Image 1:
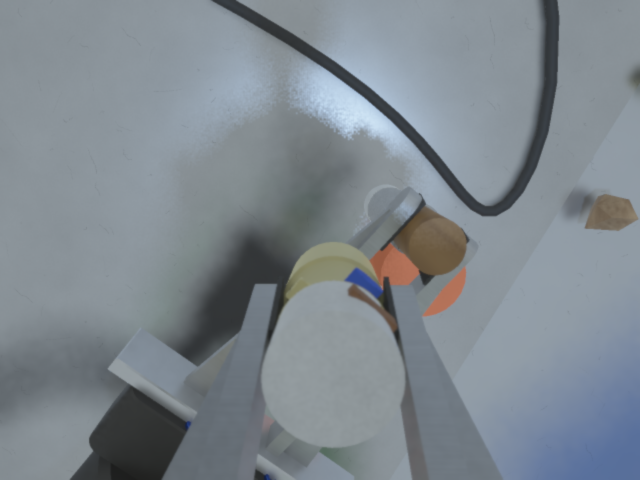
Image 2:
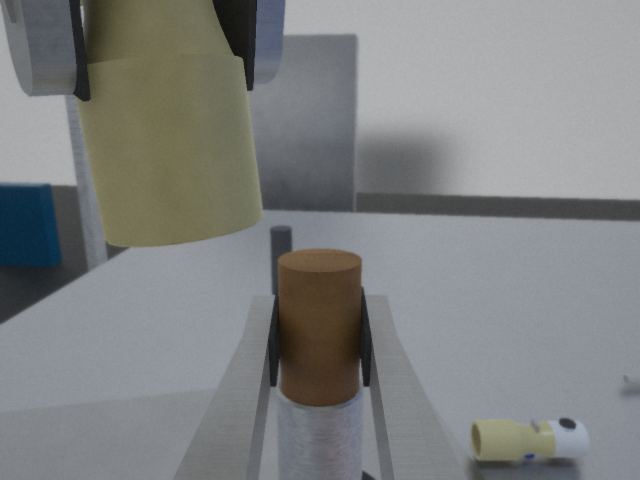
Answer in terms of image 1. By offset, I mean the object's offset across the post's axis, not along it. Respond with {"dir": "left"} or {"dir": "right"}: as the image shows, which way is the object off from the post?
{"dir": "left"}
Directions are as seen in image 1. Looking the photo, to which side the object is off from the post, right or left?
Left
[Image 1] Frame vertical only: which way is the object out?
Toward the bottom
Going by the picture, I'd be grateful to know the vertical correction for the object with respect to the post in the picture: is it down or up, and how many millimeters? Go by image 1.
Up, 6.9 mm
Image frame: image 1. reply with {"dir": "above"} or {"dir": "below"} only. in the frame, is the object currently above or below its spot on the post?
{"dir": "below"}
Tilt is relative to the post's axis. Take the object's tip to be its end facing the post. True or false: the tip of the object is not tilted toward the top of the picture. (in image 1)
True
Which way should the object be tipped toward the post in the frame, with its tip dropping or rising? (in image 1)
rising
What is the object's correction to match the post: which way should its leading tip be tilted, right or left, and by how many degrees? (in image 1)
Left, 4 degrees
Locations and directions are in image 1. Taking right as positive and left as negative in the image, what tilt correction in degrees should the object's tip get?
-4°
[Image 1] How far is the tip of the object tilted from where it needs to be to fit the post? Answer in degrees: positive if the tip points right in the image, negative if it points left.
+4°
